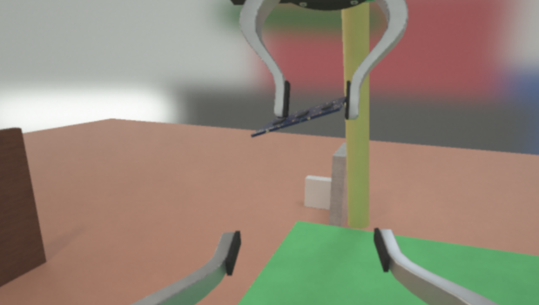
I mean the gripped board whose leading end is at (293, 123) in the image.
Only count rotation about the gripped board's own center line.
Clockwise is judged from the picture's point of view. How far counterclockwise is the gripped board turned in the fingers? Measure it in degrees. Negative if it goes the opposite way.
18
